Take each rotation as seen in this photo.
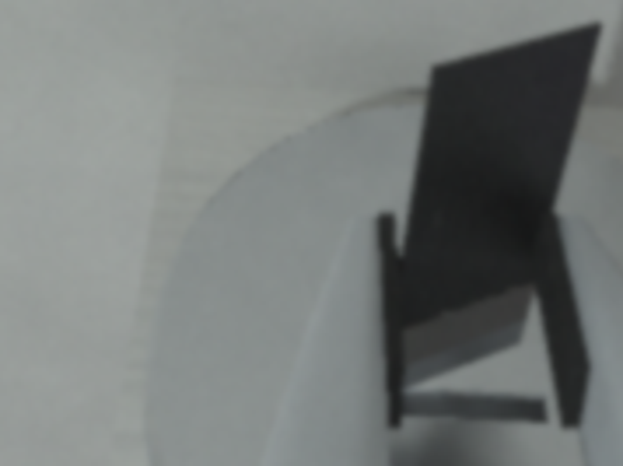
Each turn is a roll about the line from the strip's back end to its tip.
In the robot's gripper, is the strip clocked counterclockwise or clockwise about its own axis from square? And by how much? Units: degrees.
24° counterclockwise

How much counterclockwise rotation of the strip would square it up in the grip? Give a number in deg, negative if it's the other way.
-24
